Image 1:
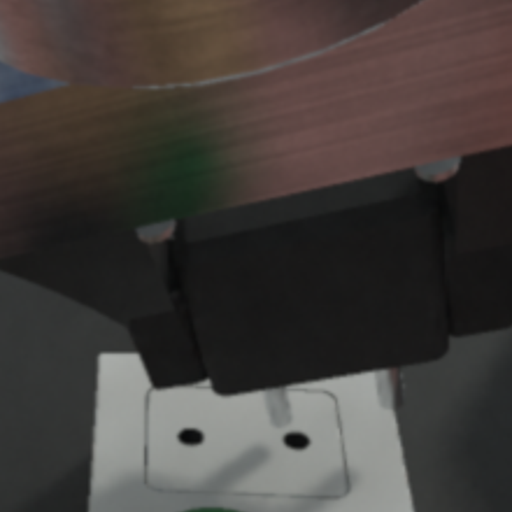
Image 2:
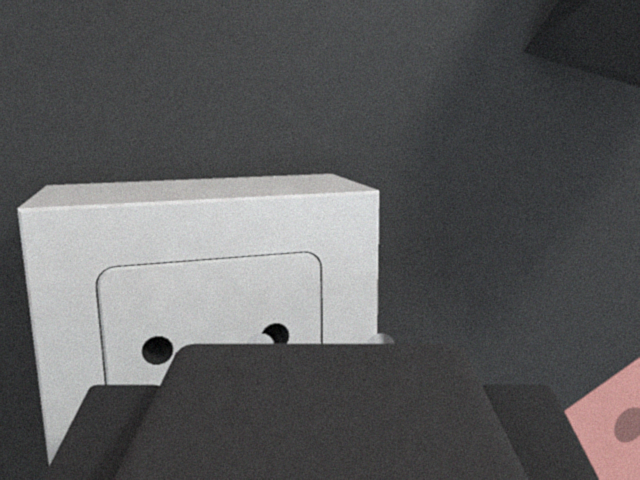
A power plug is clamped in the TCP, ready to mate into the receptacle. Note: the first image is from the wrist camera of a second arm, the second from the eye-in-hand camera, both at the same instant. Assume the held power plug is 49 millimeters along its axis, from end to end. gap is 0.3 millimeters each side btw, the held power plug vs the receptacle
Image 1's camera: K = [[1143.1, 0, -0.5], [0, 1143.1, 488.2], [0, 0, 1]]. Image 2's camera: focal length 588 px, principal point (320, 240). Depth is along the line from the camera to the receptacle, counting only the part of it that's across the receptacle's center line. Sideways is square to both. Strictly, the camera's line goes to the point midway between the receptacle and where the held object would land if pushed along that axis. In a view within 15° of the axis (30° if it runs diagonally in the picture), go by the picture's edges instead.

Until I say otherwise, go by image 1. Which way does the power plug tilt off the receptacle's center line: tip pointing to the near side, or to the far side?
Far side

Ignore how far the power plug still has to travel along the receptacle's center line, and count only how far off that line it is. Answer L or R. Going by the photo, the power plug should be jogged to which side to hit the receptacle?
L

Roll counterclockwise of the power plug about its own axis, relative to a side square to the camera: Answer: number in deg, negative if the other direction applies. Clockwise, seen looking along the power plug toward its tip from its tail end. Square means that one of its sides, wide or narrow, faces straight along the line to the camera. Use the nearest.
-2

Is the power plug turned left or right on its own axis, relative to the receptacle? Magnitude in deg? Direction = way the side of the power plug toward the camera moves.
0 degrees

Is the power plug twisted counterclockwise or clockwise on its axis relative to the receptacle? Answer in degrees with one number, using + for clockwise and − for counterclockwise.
0

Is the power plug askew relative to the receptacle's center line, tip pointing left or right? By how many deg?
15 degrees right

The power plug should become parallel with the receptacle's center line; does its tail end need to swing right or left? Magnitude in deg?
15 degrees right
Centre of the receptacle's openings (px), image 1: (243, 438)
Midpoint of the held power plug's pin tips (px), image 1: (335, 411)
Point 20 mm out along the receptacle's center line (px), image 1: (256, 353)
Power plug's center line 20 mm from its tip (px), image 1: (321, 330)
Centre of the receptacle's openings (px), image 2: (218, 343)
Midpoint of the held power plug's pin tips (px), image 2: (320, 344)
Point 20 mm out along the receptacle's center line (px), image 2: (235, 400)
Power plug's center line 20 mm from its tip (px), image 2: (320, 418)
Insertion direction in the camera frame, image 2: [-0.28, -0.21, 0.94]
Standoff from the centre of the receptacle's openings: 7 mm
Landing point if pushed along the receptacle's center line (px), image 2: (309, 329)
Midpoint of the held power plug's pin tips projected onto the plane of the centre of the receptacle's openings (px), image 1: (329, 439)

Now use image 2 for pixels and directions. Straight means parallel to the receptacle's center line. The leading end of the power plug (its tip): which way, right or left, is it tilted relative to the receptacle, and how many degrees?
Right, 17°

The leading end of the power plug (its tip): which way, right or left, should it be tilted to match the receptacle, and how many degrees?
Left, 17°
